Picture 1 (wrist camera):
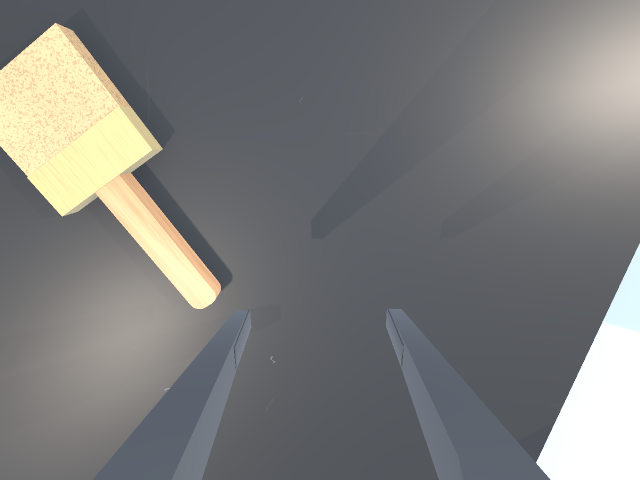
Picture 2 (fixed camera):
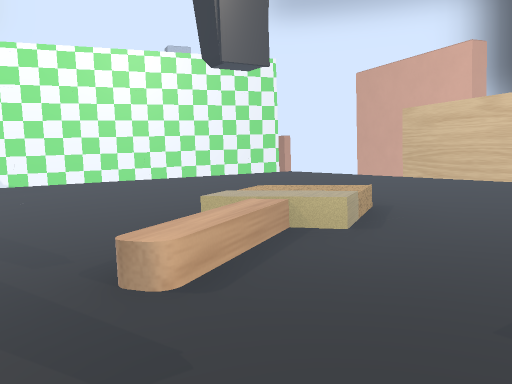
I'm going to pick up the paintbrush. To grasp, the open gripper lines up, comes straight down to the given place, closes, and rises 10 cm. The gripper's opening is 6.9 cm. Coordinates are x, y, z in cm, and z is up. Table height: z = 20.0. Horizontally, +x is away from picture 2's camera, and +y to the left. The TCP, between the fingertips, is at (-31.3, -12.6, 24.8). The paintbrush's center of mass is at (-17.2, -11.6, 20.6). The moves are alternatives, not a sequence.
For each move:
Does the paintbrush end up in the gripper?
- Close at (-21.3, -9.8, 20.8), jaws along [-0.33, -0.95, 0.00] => Yes.
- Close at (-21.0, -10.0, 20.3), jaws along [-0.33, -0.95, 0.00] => Yes.
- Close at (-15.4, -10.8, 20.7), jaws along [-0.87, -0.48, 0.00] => No.
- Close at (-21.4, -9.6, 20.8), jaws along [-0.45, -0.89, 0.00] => Yes.
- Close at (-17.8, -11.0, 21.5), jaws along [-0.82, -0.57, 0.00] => No.
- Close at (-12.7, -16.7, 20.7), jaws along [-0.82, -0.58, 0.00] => No.
